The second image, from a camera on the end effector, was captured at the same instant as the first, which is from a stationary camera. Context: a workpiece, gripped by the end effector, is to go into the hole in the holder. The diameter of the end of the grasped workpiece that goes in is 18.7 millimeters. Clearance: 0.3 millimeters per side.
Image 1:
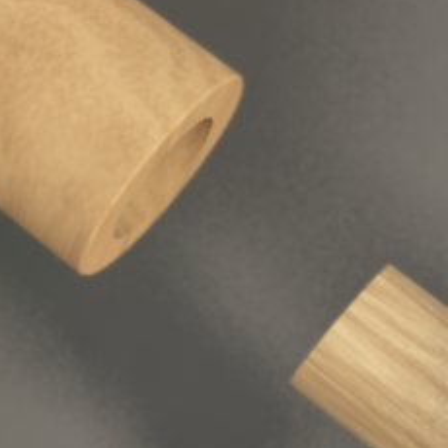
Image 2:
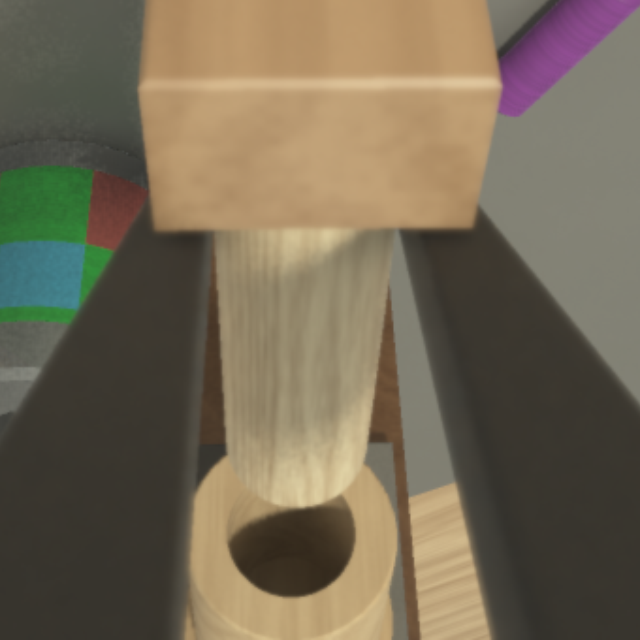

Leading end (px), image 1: (339, 324)
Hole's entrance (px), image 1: (163, 178)
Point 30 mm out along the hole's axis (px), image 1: (357, 329)
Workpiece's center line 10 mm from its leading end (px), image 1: (407, 376)
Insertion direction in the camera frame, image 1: [-0.72, -0.62, 0.29]
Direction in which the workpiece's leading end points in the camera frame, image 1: [-0.72, -0.62, 0.29]
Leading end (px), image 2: (296, 438)
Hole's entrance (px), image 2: (291, 531)
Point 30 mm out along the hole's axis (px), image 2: (294, 440)
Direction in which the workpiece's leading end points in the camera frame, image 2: [-0.01, 0.67, 0.74]
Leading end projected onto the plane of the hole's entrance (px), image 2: (293, 523)
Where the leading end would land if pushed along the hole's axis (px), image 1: (159, 185)
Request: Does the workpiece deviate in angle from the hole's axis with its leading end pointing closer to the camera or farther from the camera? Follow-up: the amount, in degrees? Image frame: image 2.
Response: 0°
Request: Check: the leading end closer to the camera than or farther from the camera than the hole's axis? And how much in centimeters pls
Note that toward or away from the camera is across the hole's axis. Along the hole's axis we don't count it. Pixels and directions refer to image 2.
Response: Farther, 0.12 cm
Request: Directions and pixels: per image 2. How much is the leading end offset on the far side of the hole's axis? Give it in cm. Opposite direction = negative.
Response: 0.12
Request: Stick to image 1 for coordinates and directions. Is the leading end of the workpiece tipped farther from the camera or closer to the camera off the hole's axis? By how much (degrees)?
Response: 0°
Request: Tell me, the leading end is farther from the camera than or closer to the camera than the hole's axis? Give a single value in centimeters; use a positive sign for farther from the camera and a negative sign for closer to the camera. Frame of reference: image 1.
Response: 0.08
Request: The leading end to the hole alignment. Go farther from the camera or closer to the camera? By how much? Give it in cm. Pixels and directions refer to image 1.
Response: Closer, 0.08 cm
